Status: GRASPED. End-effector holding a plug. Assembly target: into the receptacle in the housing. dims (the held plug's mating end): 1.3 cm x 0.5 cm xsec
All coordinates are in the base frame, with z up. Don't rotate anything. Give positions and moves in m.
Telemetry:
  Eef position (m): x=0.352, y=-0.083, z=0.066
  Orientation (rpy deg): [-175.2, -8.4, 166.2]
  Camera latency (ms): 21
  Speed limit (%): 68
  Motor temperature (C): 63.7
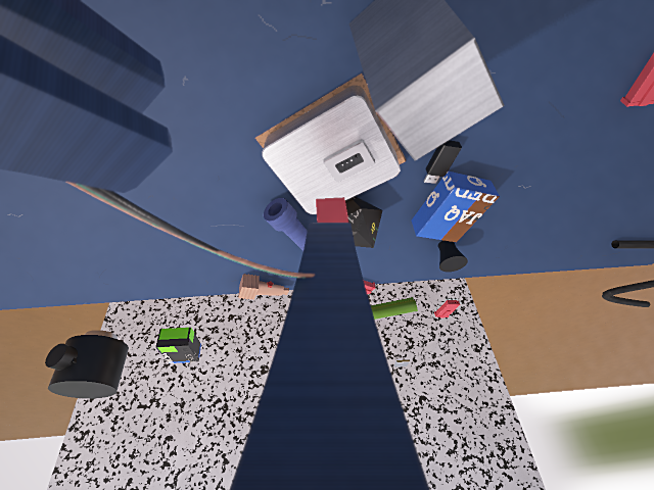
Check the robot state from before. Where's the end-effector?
x=0.352, y=-0.083, z=0.066
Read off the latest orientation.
[-175.2, -8.4, 166.2]
